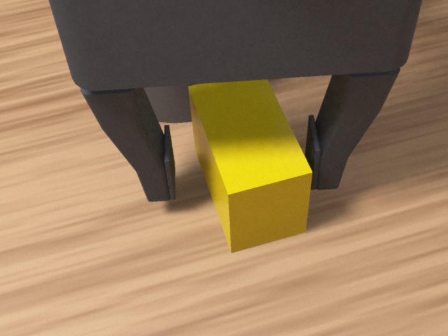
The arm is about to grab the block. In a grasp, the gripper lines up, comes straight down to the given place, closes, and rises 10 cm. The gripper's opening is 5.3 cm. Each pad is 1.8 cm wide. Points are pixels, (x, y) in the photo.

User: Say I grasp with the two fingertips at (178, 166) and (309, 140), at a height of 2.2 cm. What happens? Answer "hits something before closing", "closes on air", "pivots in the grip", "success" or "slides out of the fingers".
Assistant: success
